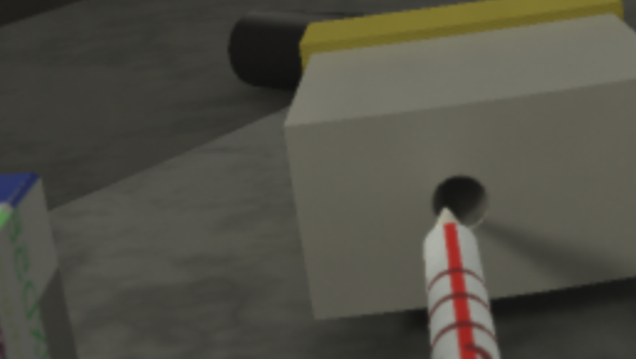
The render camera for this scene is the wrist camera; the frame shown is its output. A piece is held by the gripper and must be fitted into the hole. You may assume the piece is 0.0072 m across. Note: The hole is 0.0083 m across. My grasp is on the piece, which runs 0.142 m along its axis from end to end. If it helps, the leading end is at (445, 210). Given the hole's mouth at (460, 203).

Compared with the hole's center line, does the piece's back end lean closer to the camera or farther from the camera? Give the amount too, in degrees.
0°
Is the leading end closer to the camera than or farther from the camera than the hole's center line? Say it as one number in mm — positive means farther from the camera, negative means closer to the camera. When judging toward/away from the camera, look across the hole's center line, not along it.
+0.2
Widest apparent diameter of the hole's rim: 55 px
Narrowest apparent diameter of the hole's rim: 51 px
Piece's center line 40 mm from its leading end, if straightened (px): (458, 314)
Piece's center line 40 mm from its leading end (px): (459, 315)
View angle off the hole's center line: 18°
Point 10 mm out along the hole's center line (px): (464, 224)
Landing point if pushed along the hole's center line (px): (445, 206)
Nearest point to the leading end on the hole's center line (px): (461, 206)
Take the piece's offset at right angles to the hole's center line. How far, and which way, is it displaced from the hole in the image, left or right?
2.4 mm left
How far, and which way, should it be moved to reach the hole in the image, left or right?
2.4 mm right
